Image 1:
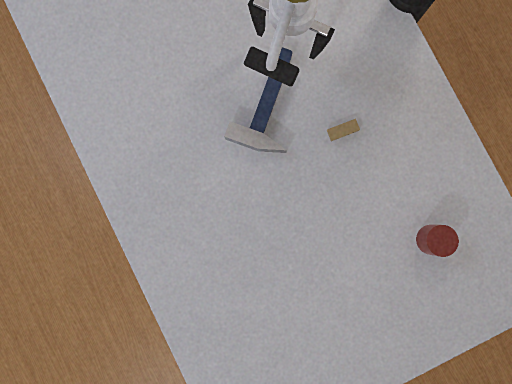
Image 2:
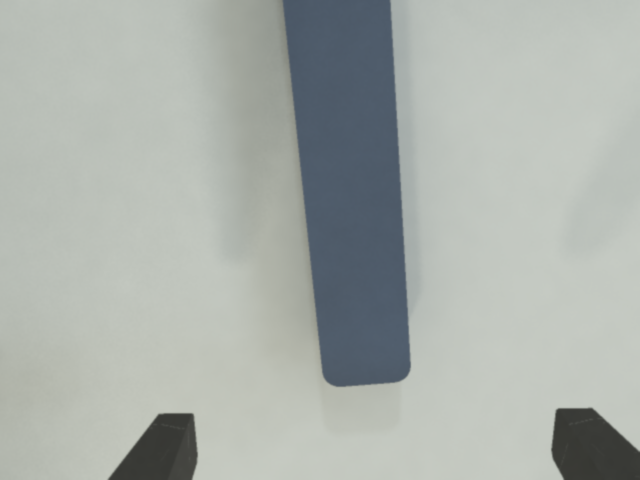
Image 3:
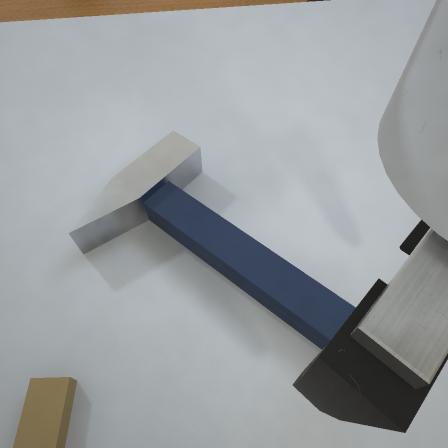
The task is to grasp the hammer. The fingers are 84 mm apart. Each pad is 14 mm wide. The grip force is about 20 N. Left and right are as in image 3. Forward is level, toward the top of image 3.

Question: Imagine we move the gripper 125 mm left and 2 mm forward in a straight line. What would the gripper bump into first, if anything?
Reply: Nothing
